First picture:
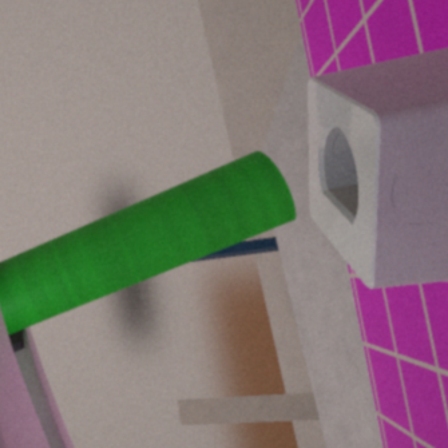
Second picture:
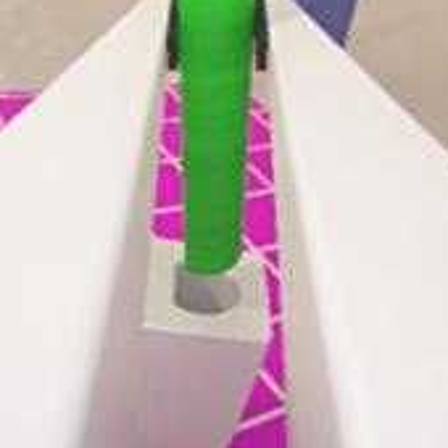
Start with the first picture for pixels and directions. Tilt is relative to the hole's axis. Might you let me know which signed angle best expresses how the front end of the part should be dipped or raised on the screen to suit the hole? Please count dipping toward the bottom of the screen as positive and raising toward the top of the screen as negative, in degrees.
+15°
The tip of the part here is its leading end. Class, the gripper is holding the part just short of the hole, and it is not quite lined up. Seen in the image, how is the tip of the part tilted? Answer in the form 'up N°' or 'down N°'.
up 15°
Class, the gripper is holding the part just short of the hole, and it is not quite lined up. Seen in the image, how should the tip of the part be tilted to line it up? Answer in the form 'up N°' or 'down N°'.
down 15°
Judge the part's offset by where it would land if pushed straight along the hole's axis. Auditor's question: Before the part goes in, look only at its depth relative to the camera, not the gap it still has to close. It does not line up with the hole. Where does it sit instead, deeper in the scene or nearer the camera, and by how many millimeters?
Deeper in the scene, 1.3 mm
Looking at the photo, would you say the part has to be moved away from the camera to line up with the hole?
No
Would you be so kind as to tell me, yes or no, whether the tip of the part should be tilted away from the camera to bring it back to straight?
No
